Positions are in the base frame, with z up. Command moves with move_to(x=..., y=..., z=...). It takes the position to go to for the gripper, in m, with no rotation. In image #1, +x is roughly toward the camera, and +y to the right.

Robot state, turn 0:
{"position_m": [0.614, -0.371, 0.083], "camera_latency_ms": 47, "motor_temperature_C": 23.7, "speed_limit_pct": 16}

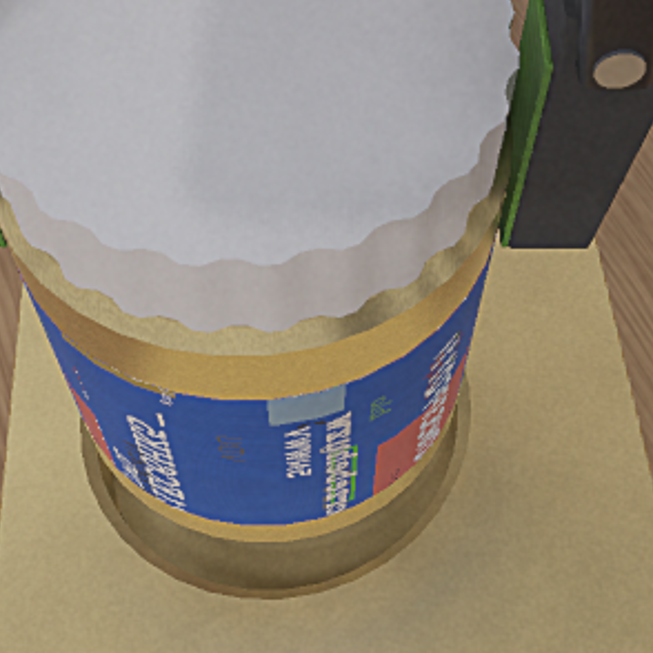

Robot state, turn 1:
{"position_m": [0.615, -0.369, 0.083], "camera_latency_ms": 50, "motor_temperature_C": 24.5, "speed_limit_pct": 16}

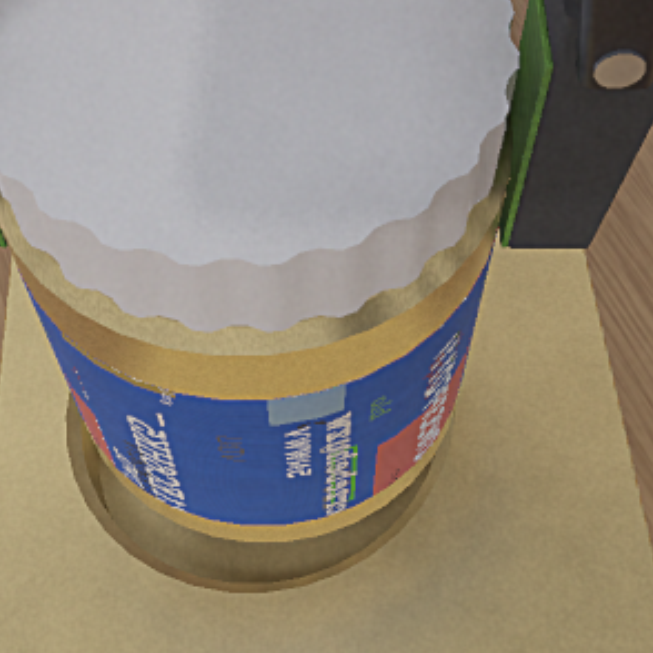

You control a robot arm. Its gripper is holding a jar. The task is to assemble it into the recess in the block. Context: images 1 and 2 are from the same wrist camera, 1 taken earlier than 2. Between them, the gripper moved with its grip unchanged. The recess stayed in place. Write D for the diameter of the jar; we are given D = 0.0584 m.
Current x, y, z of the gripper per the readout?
[0.615, -0.369, 0.083]
